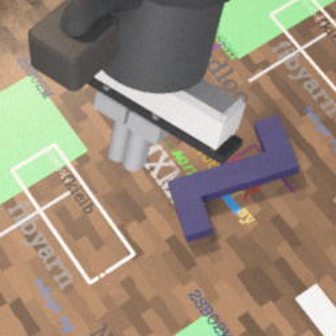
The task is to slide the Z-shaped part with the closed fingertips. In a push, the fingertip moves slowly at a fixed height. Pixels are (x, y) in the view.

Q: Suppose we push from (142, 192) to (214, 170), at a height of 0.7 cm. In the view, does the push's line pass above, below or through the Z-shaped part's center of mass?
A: Above it

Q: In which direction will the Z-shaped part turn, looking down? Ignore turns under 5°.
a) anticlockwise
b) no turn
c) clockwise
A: c
